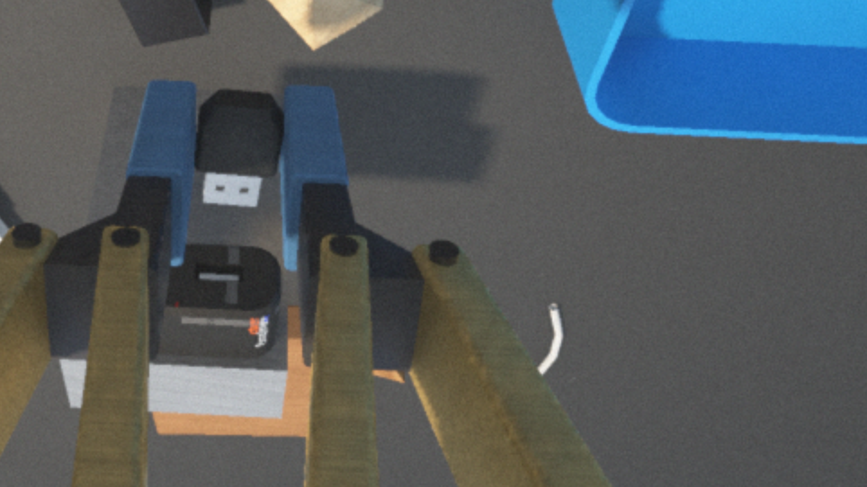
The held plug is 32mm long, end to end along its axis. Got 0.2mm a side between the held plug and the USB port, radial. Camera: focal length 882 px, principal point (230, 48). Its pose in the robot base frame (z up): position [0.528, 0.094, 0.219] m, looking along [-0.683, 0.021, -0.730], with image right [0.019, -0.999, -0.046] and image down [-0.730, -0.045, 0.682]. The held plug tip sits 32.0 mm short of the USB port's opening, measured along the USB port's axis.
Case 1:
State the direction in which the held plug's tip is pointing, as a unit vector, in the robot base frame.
[-1.00, 0.07, 0.00]

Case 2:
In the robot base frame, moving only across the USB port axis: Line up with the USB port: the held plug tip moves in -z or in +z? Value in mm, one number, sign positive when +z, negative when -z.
-1.1

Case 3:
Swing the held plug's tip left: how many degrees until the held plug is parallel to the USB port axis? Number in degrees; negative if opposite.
-4

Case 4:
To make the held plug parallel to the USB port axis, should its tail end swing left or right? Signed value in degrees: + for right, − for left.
-4

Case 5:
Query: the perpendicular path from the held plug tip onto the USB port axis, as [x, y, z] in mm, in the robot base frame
[0.0, 2.2, -1.1]

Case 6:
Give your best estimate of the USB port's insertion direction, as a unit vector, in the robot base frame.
[-1.00, 0.00, 0.00]

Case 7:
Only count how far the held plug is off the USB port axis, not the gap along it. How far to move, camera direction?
1.1 mm away from the camera.

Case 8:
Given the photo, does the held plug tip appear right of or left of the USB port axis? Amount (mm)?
Right, 2.1 mm

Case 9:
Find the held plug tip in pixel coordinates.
(230, 197)

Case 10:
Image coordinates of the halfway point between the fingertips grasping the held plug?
(239, 126)

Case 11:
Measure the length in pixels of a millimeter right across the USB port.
4.0

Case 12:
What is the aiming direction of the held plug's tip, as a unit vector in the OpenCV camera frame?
[-0.09, 0.72, 0.68]

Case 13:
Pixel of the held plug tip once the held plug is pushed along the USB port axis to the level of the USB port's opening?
(227, 276)
